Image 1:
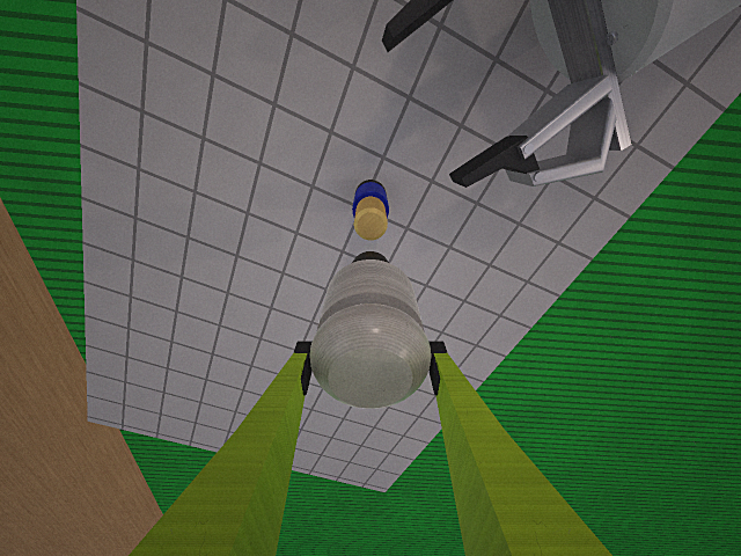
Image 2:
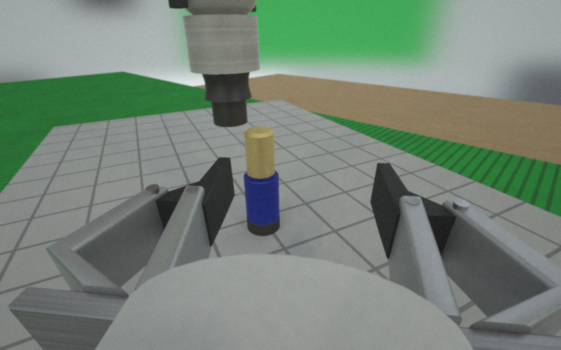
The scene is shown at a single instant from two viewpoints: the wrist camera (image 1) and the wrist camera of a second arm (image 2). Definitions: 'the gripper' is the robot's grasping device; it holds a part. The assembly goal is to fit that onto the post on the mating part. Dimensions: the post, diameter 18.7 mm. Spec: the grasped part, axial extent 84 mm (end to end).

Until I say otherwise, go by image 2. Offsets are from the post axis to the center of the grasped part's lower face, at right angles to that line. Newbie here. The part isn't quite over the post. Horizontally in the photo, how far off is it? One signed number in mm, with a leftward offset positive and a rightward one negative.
+17.6 mm
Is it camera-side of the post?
No.
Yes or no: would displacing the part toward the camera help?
Yes
